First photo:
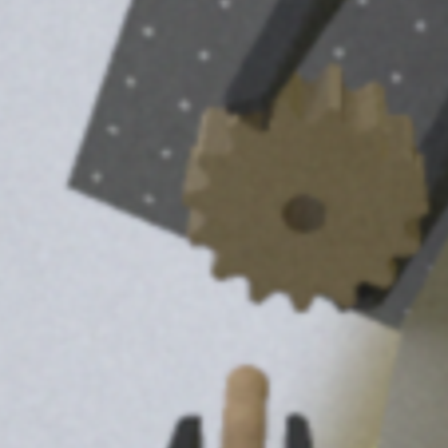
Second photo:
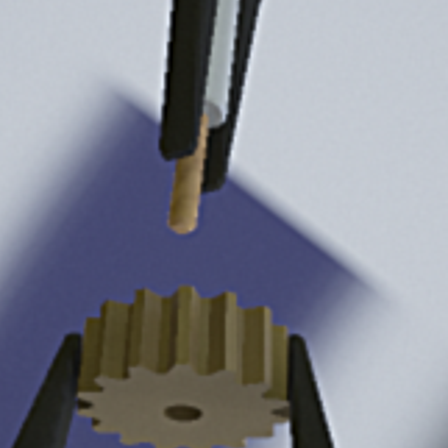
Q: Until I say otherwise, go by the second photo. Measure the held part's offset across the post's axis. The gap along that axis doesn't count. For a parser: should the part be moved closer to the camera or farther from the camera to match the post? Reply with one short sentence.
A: It should be moved farther from the camera.
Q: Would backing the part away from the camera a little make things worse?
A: No
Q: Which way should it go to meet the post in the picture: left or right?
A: Left
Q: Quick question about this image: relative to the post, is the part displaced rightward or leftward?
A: It's displaced rightward.
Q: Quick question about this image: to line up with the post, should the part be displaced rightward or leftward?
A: It should be displaced leftward.
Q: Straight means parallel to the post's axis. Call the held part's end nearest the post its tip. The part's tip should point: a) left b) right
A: b
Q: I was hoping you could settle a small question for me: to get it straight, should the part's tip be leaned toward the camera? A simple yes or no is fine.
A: Yes
